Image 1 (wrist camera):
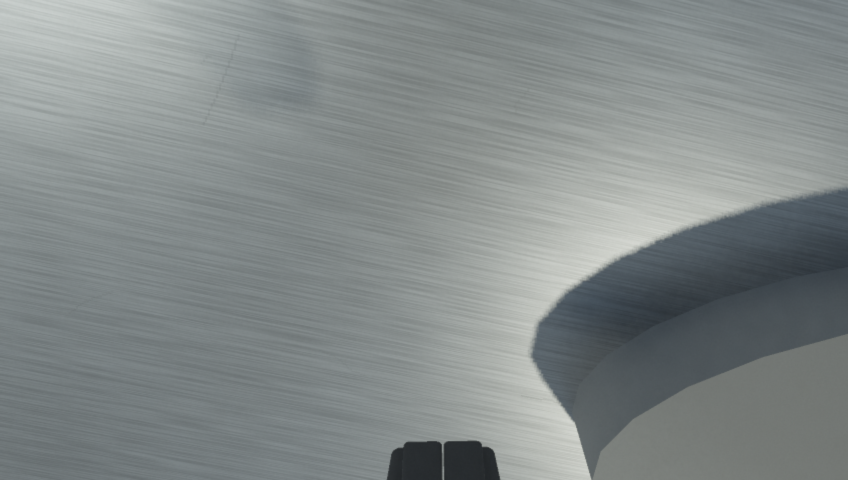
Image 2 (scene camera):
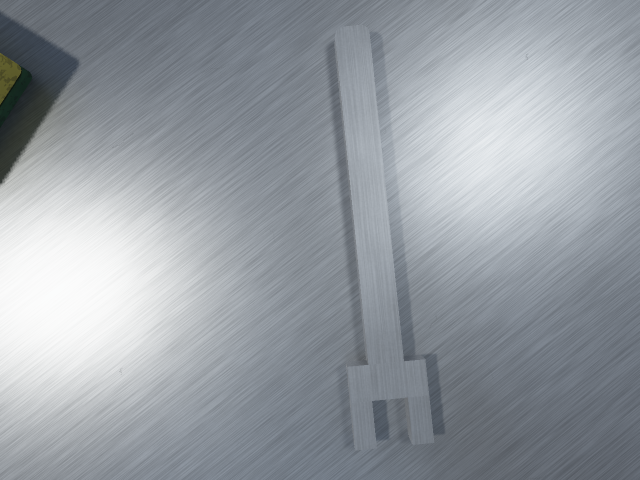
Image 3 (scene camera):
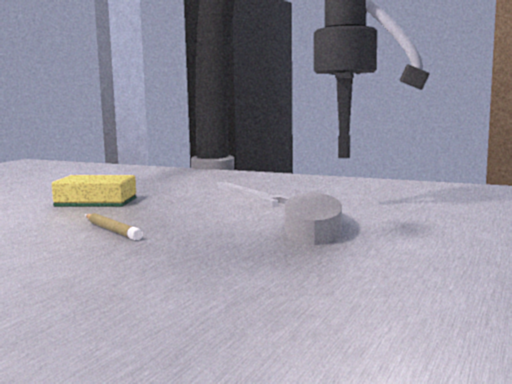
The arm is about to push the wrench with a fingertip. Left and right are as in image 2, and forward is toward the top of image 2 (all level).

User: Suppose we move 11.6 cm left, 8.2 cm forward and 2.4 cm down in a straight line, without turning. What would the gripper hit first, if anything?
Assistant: Nothing
